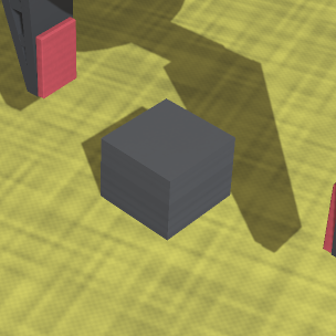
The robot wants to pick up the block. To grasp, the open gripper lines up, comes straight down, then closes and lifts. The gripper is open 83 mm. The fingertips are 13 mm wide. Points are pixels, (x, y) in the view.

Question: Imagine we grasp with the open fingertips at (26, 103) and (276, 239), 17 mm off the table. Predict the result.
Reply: It's held firmly, and lifts cleanly.
